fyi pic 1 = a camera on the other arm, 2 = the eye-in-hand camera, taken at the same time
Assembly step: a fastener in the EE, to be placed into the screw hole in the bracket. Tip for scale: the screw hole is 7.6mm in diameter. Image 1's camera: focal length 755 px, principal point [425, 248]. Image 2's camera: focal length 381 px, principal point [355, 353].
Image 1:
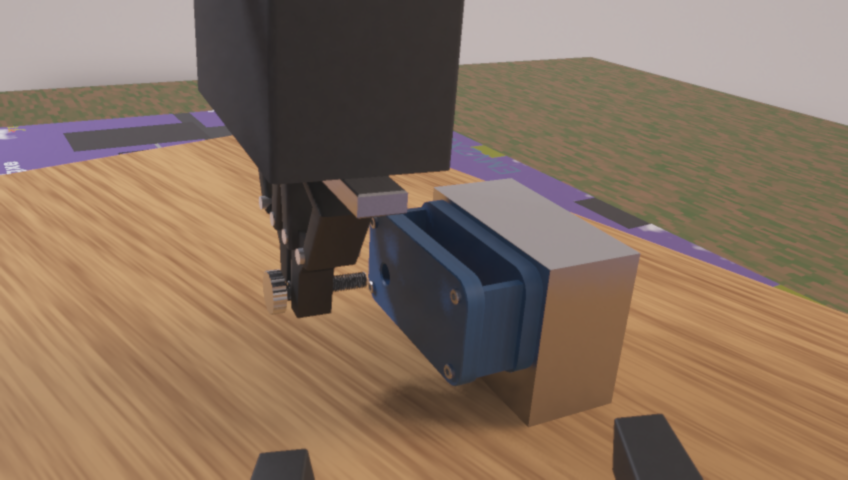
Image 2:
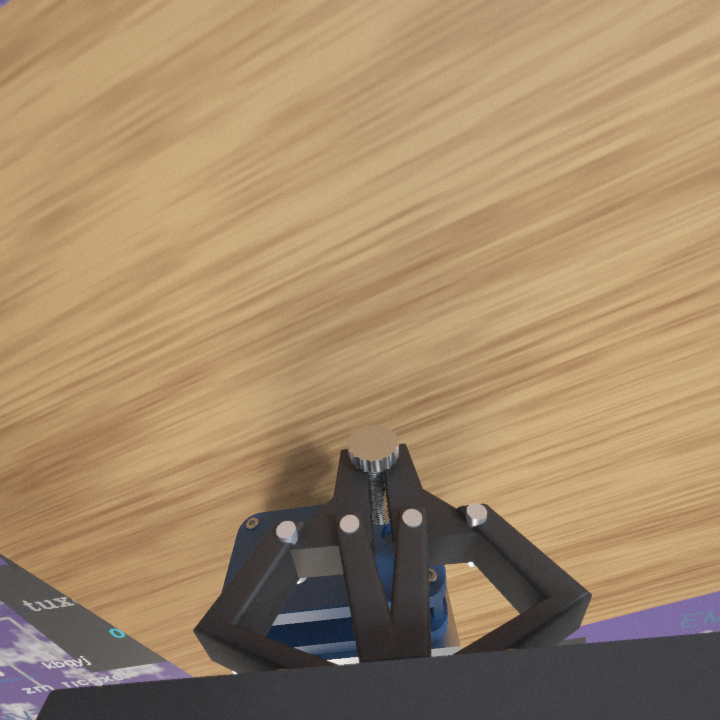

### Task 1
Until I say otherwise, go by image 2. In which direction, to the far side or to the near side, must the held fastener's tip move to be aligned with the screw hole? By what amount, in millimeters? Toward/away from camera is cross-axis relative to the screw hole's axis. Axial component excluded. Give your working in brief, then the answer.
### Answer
Image 2: tip at [380, 518], screw hole at [392, 532]
Image 1: tip at [364, 279], screw hole at [384, 274]
Let g be the gap along the axis, d the offset away from image 2's camera, and s the offset to the right in image 2
s ≈ -3.0 mm
In image 2 it looks 4.4 mm out along the axis: 0.58 g + 0.82 d + 0.02 s = 4.4
In image 1 it looks 7.1 mm out along the axis: 0.92 g + 0.17 d + 0.34 s = 7.1
Solving: g = 9.0 mm, d = -0.9 mm
So: 0.9 mm to the far side

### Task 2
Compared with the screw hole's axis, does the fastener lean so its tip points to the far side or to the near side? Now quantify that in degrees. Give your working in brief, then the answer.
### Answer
Tip at [380, 518]
30 mm back along its center line: [373, 450]
If it were straight, that would be at [369, 450]
The difference has a component of 1.0 px to the near side
At about 2.51 px/mm, that's 1.0 / 2.51 = 0.4 mm
Its rear end leans asin(0.4 / 30) = 1° that way, so its tip points to the far side
So: 1° to the far side

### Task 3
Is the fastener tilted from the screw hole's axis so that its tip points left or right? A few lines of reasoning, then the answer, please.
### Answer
Tip at [380, 518]
30 mm back along its center line: [373, 450]
If it were straight, that would be at [369, 450]
The difference has a component of 4.1 px right
At about 3.51 px/mm, that's 4.1 / 3.51 = 1.2 mm
Its rear end leans asin(1.2 / 30) = 2° that way, so its tip points left
So: left
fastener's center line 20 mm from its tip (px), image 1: [307, 287]
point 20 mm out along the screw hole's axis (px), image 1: [330, 283]
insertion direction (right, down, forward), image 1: [0.89, -0.14, 0.44]
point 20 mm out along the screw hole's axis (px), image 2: [386, 491]
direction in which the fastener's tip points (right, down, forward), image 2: [0.10, 0.86, 0.50]
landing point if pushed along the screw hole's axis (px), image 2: [383, 535]
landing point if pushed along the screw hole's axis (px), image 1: [388, 275]

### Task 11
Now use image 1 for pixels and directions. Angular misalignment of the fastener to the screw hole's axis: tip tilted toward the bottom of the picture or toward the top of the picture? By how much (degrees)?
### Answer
2° down

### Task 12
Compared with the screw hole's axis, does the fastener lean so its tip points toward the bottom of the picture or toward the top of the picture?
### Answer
down

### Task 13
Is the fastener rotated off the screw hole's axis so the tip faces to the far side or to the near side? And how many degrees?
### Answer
2° to the near side

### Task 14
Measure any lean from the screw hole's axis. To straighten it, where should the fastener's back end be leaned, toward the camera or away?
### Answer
It should be leaned toward the camera.
